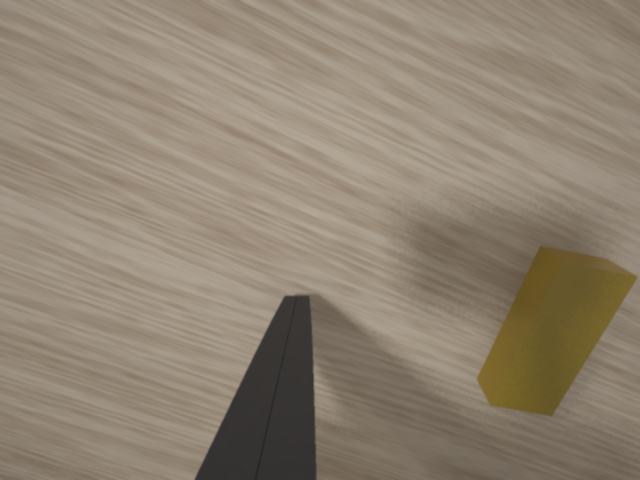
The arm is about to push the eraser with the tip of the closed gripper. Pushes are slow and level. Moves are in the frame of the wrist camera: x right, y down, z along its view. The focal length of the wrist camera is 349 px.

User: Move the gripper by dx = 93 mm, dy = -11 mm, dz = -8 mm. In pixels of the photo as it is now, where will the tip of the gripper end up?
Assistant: (616, 278)

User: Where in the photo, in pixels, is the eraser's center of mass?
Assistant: (546, 334)

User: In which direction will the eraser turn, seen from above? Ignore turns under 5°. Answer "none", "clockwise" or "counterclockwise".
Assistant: clockwise

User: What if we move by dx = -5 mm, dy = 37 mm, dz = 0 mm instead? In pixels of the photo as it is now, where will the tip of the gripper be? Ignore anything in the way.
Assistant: (283, 431)
